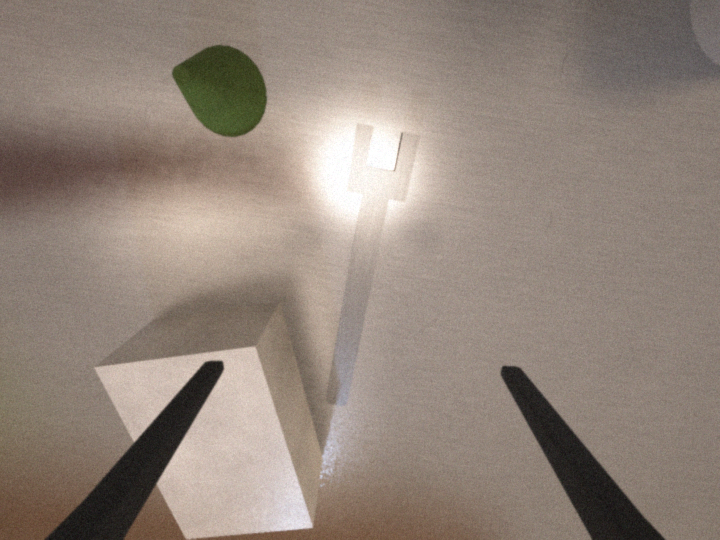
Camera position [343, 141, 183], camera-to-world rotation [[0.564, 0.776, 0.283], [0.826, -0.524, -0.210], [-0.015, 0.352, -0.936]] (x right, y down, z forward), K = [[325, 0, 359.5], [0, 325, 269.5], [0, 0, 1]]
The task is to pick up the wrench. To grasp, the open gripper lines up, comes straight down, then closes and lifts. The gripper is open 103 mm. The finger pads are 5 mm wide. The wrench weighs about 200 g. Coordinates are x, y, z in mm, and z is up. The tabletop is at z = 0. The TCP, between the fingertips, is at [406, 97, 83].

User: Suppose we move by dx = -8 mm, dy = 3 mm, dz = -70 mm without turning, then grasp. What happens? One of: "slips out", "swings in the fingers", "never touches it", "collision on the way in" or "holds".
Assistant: never touches it

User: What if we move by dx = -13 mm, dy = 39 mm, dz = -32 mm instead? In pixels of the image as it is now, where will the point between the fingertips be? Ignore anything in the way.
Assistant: [421, 257]

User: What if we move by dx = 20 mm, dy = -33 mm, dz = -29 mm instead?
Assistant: [329, 389]
